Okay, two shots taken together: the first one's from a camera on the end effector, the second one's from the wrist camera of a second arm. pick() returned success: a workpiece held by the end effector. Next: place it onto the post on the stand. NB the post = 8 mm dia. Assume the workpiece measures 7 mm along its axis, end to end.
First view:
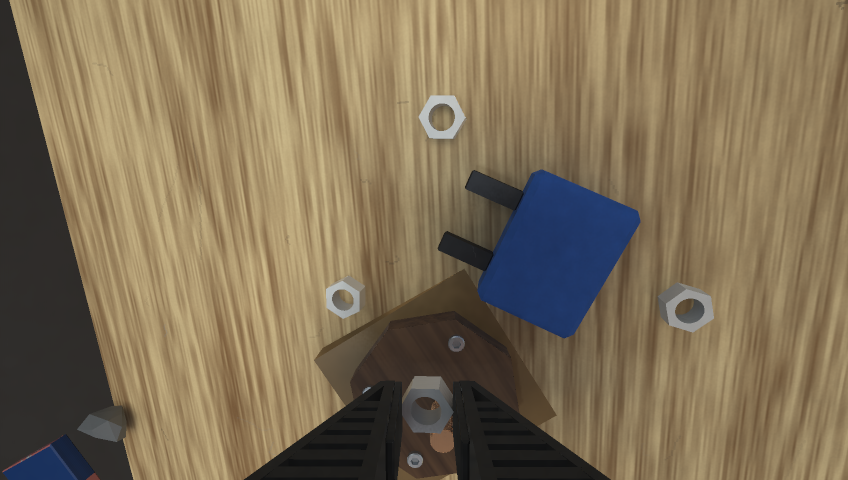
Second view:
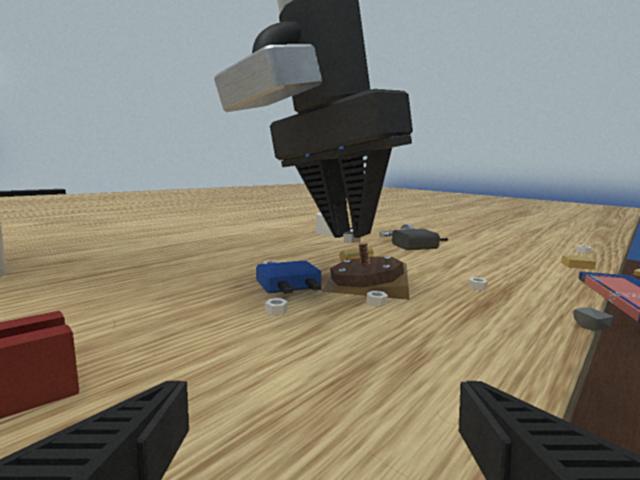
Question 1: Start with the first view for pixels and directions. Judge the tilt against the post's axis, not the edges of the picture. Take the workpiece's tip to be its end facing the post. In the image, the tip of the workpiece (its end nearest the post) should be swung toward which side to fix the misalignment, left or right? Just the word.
left
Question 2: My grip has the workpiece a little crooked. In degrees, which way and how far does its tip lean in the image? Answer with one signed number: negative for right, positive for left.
-5°
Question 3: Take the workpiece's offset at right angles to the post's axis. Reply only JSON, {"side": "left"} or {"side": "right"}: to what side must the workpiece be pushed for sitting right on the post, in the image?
{"side": "right"}
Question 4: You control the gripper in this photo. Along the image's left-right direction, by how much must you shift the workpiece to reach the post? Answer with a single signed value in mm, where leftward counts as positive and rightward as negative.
-4.1 mm
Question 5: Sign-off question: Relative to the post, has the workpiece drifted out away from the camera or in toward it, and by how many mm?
In toward the camera, 17.7 mm
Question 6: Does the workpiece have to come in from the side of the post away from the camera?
No
